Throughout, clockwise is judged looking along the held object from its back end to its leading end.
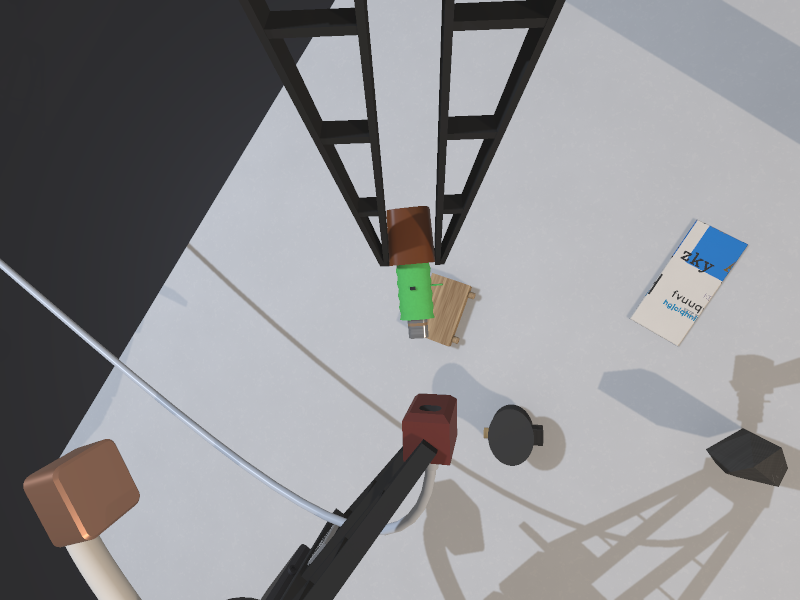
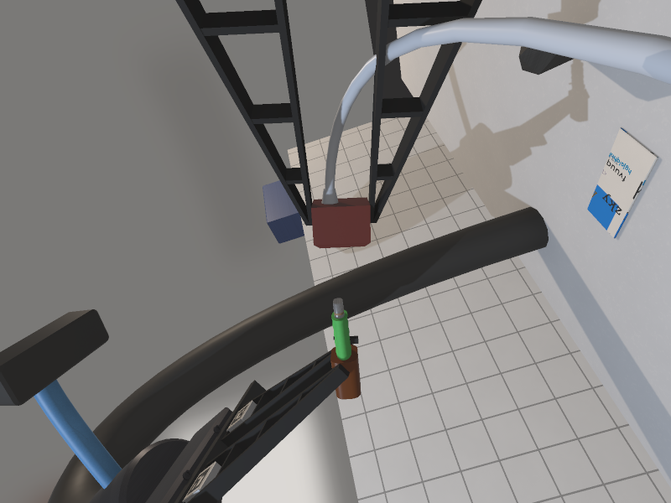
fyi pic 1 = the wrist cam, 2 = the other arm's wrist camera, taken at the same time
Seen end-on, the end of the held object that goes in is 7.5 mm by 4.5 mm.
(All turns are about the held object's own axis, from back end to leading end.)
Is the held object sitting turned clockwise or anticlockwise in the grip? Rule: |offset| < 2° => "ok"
clockwise
